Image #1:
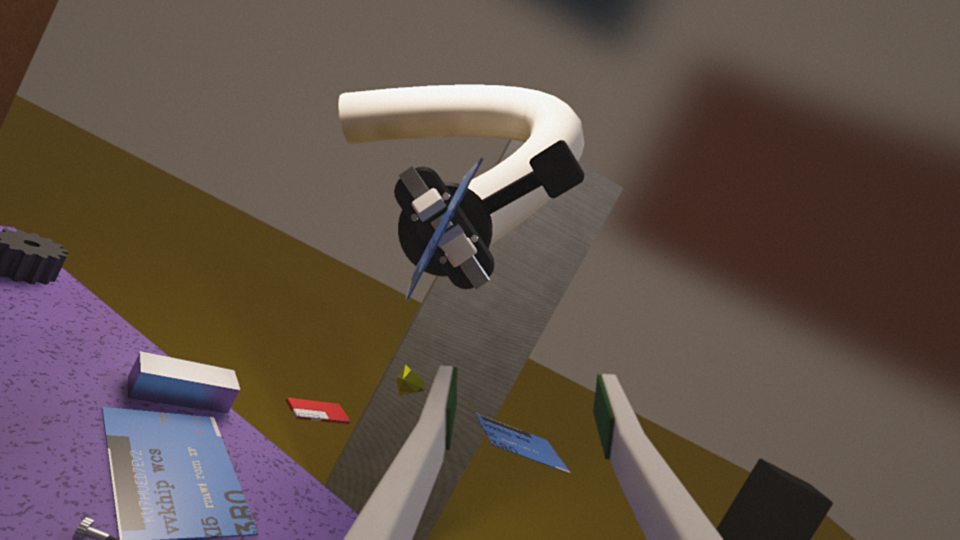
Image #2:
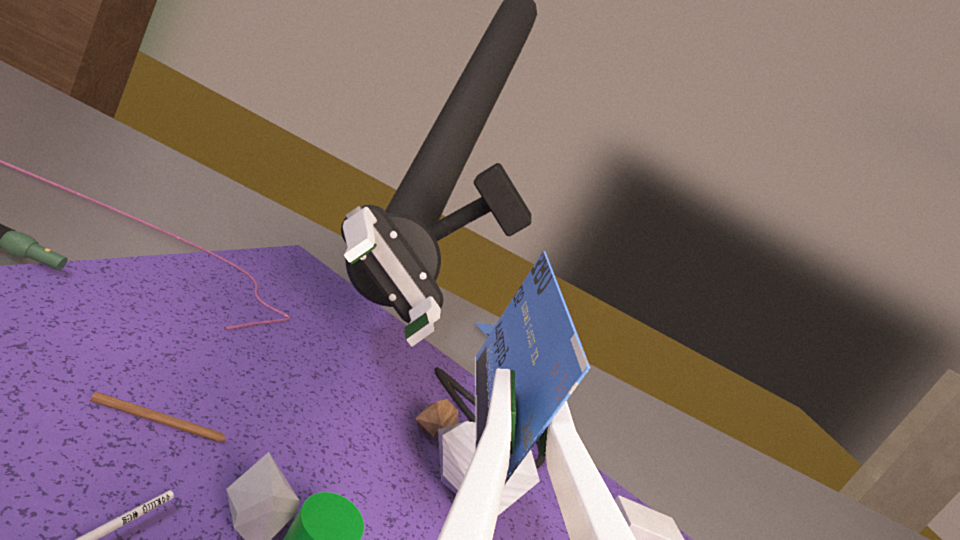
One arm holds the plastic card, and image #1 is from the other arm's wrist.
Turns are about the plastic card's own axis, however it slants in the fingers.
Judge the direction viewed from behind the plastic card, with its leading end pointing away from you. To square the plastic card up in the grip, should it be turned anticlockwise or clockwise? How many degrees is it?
28.0° anticlockwise
